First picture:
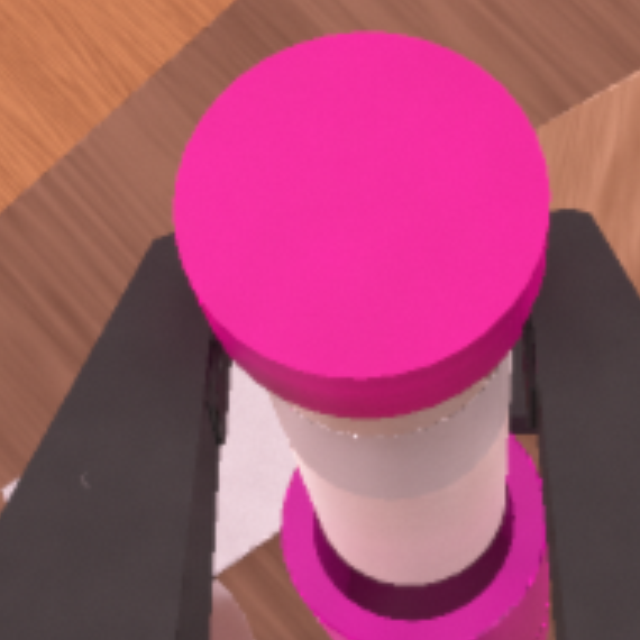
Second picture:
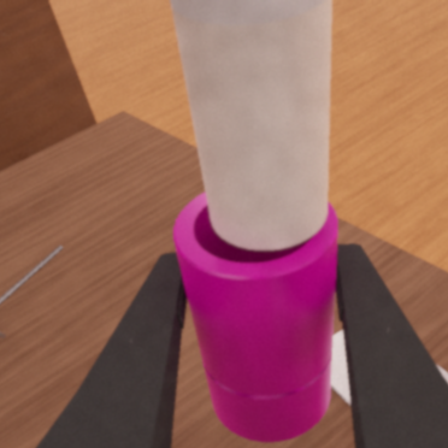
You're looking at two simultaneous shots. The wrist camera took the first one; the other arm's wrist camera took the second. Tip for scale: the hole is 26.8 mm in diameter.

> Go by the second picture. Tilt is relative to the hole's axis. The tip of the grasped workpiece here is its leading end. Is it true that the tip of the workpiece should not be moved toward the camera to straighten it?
No
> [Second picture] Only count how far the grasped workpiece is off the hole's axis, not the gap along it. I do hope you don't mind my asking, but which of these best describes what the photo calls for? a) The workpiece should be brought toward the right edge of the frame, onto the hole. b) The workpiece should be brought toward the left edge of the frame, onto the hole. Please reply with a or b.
b
